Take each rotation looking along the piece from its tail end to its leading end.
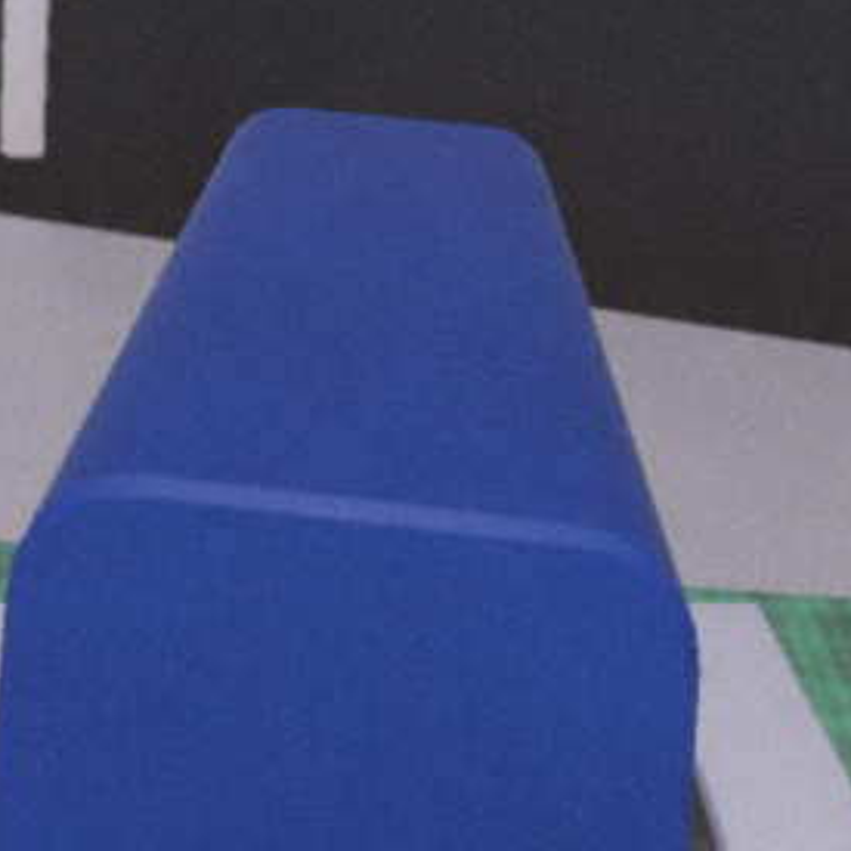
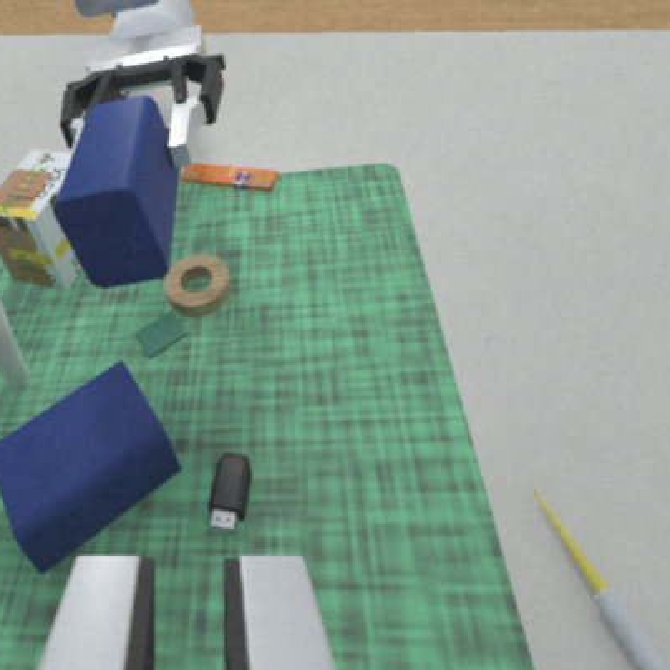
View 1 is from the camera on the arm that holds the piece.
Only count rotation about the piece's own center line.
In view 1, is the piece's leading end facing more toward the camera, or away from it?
Away
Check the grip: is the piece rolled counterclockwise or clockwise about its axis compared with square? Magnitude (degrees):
5° clockwise
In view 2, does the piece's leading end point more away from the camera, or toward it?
Toward
